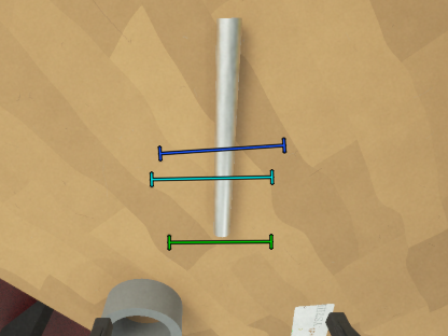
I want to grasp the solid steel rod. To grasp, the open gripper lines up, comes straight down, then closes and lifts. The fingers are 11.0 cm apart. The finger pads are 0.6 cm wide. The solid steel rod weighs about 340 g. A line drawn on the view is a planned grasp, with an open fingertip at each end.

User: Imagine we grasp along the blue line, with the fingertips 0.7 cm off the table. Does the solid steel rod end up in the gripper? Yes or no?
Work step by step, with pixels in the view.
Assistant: Open fingertips: (160, 153) and (284, 145)
Way in: clear.
The fingers overlap it by 1.1 cm from their tips.
Width at the pads: 1.7 cm
Once gripped, the pads press on it head-on.
Weight: about 340 g
Center of mass: (224, 149), 0.1 cm horizontally from the middle of where it's gripped
The pads can hold that.
Answer: Yes
